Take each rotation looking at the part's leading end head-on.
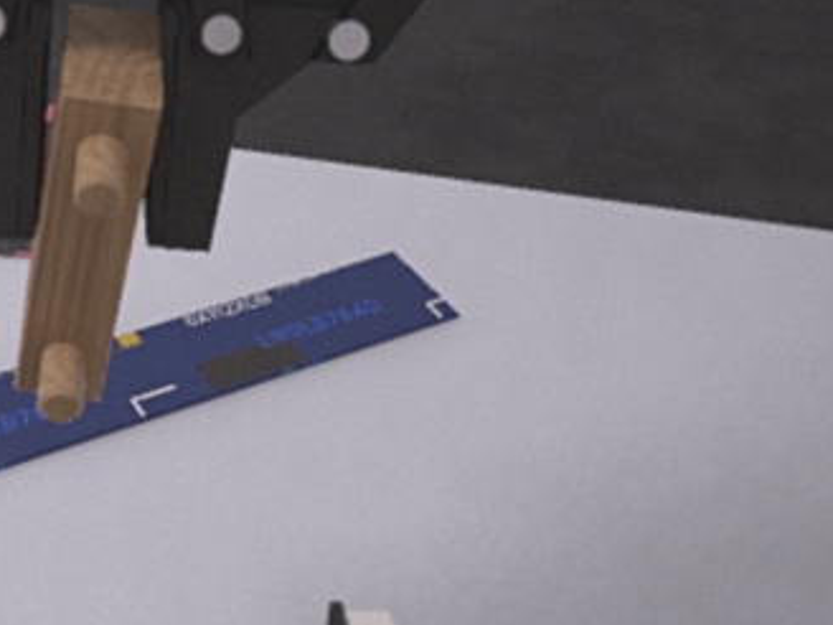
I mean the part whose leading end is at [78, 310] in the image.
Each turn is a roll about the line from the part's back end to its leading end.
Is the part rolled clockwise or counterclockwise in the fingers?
Clockwise

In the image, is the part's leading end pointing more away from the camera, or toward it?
Toward
